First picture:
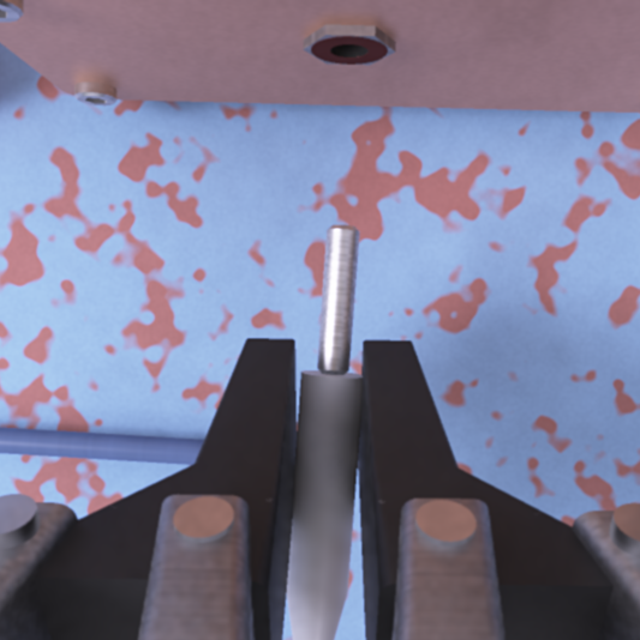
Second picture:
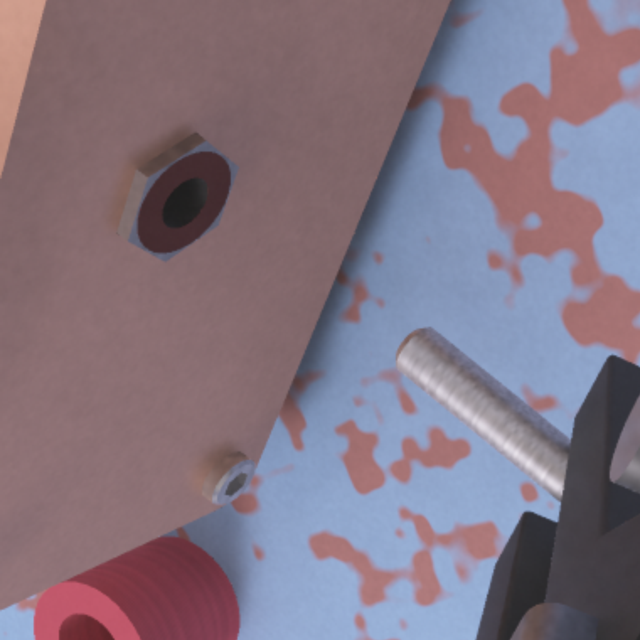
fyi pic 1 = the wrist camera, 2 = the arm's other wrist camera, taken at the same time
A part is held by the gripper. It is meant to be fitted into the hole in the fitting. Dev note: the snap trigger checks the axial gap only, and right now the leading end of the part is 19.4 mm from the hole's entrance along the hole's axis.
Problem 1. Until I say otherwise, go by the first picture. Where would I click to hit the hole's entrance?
(349, 50)
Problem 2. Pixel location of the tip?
(343, 226)
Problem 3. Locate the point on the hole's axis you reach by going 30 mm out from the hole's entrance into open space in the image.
(342, 314)
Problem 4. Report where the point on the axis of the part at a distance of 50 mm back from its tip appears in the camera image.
(314, 624)
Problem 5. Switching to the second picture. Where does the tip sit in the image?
(409, 343)
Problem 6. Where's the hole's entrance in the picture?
(185, 203)
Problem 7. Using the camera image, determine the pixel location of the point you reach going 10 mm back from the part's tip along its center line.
(512, 427)
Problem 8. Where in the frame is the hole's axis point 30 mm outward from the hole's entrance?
(500, 437)
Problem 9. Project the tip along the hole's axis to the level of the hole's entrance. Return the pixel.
(214, 199)
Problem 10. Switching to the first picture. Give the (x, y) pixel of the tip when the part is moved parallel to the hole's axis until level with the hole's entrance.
(348, 60)
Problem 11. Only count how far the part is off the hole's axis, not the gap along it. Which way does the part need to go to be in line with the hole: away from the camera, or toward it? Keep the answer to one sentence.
It needs to go toward the camera.
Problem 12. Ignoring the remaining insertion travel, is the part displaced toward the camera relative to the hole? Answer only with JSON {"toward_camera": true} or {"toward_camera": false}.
{"toward_camera": false}
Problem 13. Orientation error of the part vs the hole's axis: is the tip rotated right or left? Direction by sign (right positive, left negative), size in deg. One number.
3
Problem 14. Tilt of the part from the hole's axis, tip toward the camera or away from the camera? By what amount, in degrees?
0°
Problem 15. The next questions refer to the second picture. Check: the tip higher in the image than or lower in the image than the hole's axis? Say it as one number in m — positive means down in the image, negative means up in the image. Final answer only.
-0.002
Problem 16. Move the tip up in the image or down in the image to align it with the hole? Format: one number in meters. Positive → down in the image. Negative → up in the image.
0.002
